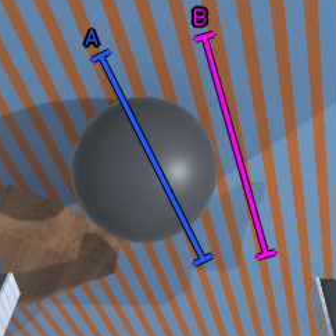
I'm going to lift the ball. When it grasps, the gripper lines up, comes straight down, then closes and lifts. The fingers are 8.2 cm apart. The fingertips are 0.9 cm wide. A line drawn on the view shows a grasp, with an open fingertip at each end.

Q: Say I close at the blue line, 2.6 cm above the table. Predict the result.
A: It's held firmly, and lifts cleanly.
